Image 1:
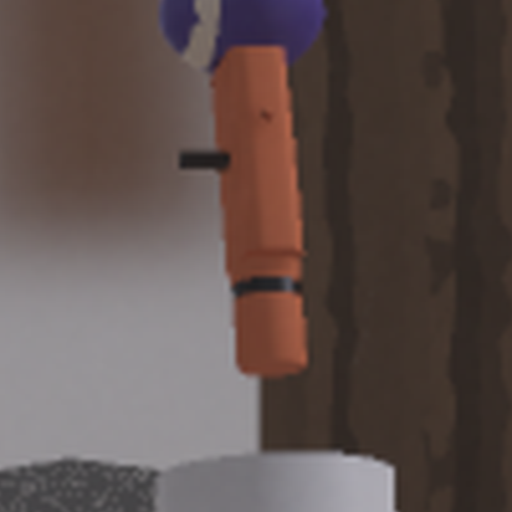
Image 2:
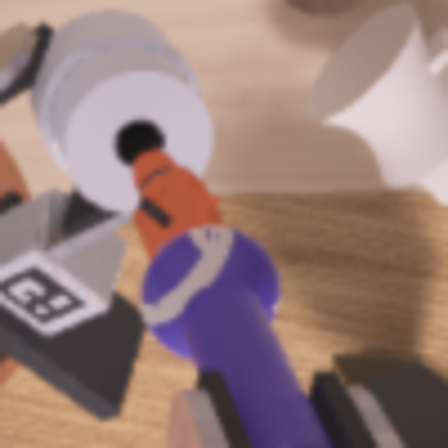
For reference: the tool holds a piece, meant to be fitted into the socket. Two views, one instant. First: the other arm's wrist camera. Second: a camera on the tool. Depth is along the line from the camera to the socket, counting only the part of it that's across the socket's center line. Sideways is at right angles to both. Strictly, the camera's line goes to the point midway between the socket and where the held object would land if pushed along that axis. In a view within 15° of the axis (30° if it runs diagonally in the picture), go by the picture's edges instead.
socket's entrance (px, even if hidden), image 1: (275, 476)
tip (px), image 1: (272, 369)
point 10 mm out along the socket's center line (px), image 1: (270, 362)
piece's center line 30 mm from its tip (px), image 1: (244, 48)
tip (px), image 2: (154, 171)
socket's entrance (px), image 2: (139, 143)
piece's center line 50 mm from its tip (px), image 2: (245, 372)
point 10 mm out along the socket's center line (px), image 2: (155, 172)
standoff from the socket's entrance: 0.94 cm
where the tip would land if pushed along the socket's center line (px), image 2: (139, 144)
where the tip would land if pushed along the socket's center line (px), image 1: (276, 476)
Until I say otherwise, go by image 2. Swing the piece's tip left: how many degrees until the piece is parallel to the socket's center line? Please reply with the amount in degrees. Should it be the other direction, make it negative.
2
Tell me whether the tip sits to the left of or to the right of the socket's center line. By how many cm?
left, 0.01 cm
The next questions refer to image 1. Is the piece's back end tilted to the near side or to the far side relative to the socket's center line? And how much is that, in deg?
near side, 2°
